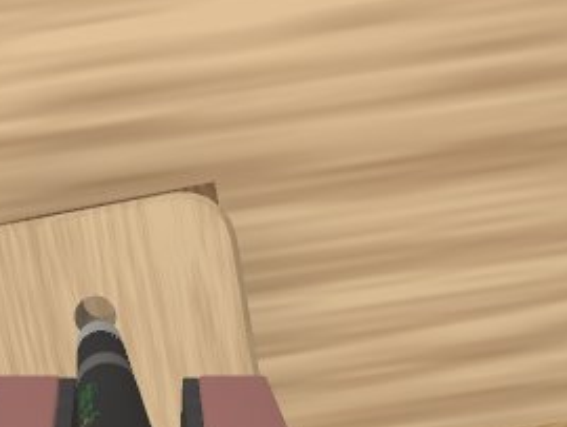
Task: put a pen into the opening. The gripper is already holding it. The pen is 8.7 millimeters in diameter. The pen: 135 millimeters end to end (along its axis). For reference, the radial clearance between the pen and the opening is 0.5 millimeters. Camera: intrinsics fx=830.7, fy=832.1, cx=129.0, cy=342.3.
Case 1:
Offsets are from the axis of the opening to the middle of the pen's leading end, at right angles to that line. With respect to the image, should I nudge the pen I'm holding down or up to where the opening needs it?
up
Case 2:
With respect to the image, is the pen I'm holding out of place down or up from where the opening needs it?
down
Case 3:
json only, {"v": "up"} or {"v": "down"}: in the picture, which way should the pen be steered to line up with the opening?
{"v": "up"}
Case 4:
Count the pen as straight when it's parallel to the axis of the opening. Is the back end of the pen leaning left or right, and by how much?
Right, 4°
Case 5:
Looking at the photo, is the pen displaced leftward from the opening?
No
